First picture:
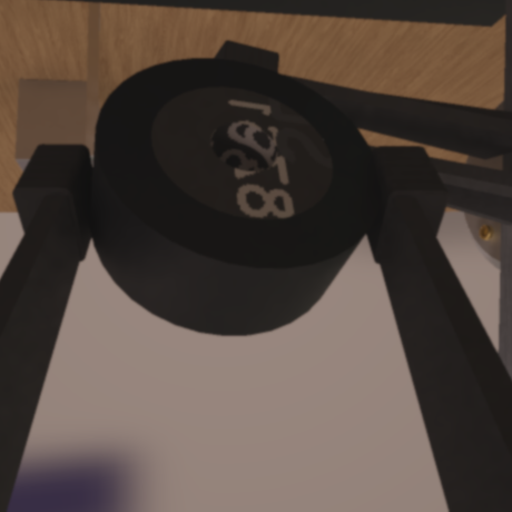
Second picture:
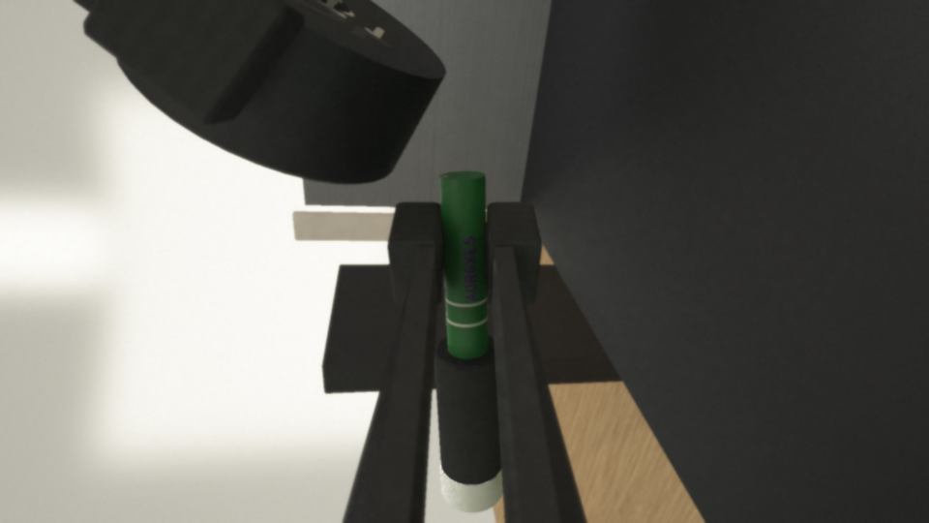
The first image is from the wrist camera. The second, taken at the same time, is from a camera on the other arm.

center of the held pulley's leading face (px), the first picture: (216, 224)
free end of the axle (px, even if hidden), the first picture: (226, 85)
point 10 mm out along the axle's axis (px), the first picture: (225, 67)
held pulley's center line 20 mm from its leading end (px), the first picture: (243, 150)
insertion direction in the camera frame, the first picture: [0.01, 0.14, 0.99]
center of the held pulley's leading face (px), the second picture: (275, 105)
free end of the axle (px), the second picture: (462, 175)
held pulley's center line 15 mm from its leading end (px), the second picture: (304, 27)
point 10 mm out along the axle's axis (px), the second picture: (460, 122)
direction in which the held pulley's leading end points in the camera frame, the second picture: [-0.52, 0.72, 0.46]
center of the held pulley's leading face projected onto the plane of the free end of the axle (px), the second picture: (288, 182)
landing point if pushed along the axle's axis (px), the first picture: (218, 232)

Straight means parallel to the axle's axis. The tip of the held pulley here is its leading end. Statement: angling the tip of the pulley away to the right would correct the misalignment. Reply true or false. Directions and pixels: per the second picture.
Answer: true

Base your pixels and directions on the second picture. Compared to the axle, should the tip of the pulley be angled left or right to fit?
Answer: Right.

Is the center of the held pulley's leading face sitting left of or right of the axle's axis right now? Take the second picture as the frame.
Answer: left

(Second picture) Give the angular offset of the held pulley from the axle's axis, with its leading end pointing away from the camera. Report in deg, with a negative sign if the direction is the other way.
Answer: 19

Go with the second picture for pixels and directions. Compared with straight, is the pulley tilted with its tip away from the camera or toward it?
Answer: It's tilted with its tip away from the camera.
